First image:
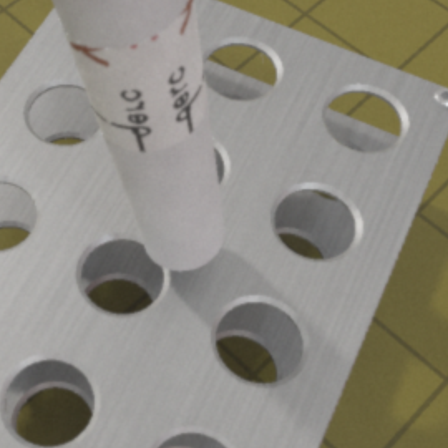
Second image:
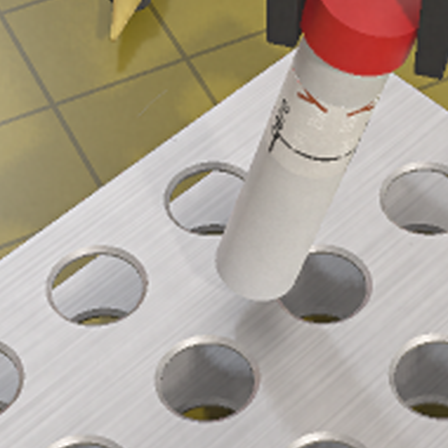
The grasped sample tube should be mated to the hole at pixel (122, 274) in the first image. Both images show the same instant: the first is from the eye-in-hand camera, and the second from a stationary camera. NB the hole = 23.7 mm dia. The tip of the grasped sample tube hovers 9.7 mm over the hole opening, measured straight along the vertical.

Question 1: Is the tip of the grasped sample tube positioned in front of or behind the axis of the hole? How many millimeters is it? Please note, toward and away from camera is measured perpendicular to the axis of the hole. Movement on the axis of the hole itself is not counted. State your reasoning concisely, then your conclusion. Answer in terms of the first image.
The first image: leading end at (183, 236), hole at (122, 274)
The second image: leading end at (255, 266), hole at (322, 284)
Let g be the gap along the axis, d the offset away from the first image's camera, and s the offset to the right in the first image
s ≈ 14.6 mm
In the first image it looks 11.9 mm out along the axis: 0.43 g + 0.9 d - 0.08 s = 11.9
In the second image it looks 3.8 mm out along the axis: 0.62 g - 0.71 d + 0.33 s = 3.8
Solving: g = 9.7 mm, d = 9.9 mm
Final answer: Behind, 9.9 mm

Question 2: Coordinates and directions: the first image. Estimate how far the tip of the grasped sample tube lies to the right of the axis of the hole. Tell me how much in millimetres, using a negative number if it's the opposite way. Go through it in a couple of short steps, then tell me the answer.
Leading end at (183, 236), hole at (122, 274)
Gap along the axis ≈ 9.7 mm
Pushed straight in, it lands at (179, 252)
Its miss has a component of 51.8 px to the right
Scale that way ≈ 3.54 px/mm
Offset = 51.8 / 3.54 = 14.6 mm
Final answer: 14.6
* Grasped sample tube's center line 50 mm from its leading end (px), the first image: (154, 119)
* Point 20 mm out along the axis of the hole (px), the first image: (126, 240)
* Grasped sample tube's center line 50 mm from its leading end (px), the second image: (304, 152)
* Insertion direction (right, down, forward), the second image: [-0.05, 0.74, 0.67]
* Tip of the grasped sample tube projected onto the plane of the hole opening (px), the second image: (255, 290)

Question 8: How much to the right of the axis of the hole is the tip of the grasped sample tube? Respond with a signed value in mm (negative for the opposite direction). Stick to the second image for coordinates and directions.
-17.5

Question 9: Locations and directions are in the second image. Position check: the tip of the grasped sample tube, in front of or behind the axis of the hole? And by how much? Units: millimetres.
In front, 2.3 mm

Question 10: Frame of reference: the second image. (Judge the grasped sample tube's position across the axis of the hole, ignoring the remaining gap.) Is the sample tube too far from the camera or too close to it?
Too close to the camera, by 2.3 mm.

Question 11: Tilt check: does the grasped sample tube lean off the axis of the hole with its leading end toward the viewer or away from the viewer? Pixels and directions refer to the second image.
Away

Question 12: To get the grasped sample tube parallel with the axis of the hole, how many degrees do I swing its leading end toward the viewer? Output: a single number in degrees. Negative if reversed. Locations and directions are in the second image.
4
